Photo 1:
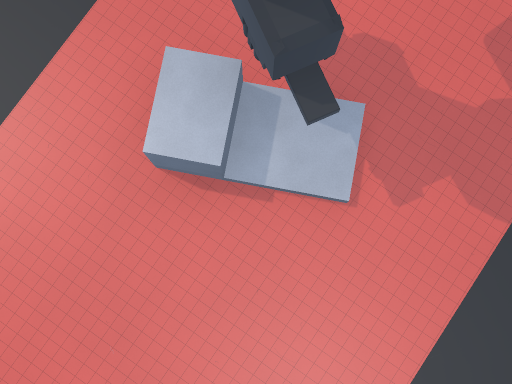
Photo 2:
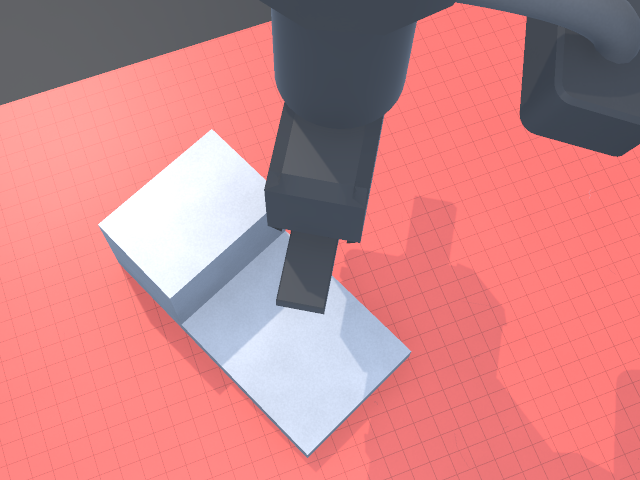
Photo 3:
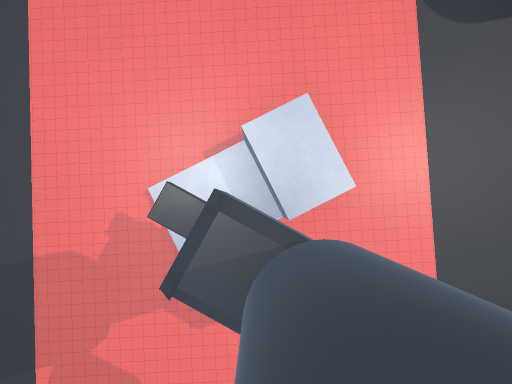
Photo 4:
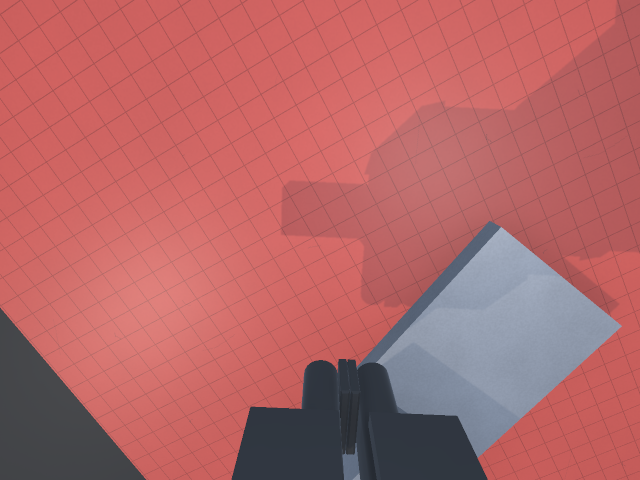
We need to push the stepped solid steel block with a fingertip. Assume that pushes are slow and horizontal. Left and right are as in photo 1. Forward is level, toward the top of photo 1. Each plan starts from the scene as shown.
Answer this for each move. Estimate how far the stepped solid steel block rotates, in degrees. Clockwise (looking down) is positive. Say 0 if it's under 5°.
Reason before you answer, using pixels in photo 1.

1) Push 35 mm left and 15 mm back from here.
Center of mass: (223, 123)
Path: (265, 39) to (202, 66)
Looking along the push, its line passes 29 mm right of the center of mass.
Pushing on the right turns it counterclockwise.
Answer: -24

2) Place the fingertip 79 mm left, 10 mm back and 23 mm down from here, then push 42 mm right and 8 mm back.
Center of mass: (223, 123)
Path: (130, 72) to (202, 85)
Looking along the push, its line passes 21 mm left of the center of mass.
Pushing on the left turns it clockwise.
Answer: 13

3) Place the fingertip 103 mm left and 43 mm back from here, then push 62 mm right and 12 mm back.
Center of mass: (223, 123)
Path: (75, 114) to (190, 135)
Looking along the push, its line passes 15 mm right of the center of mass.
Pushing on the right turns it counterclockwise.
Answer: -19

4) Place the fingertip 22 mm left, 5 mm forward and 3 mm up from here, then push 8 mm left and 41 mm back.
Center of mass: (223, 123)
Path: (226, 28) to (211, 100)
Looking along the push, its line passes 7 mm right of the center of mass.
Pushing on the right turns it counterclockwise.
Answer: -17
